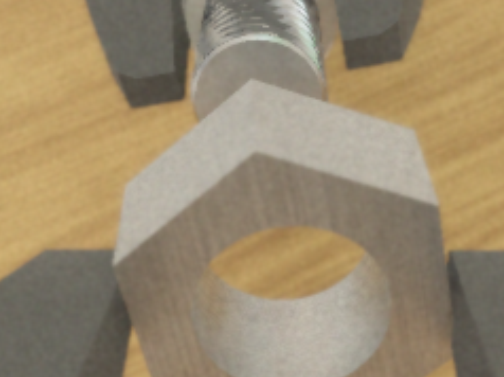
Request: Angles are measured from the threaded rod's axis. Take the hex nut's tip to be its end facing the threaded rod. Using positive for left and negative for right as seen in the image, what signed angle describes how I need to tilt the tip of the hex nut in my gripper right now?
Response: -2°

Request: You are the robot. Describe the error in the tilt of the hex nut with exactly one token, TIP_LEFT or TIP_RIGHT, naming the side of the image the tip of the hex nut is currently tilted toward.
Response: TIP_LEFT

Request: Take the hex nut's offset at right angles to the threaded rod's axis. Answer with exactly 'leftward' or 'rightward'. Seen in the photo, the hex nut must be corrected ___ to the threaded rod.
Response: leftward

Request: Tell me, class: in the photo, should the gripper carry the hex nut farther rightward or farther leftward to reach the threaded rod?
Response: It should carry it farther leftward.
